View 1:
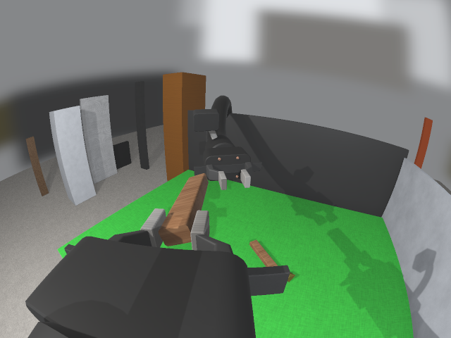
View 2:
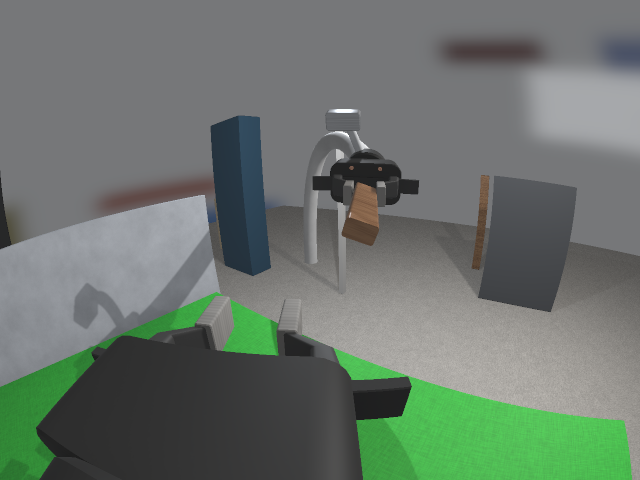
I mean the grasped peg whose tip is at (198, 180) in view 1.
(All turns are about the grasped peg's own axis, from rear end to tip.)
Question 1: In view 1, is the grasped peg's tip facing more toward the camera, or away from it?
away

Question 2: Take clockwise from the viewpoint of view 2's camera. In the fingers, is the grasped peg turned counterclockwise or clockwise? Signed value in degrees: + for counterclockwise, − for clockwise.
-17

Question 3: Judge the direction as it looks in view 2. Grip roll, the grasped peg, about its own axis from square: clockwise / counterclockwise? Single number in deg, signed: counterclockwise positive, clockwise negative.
-17
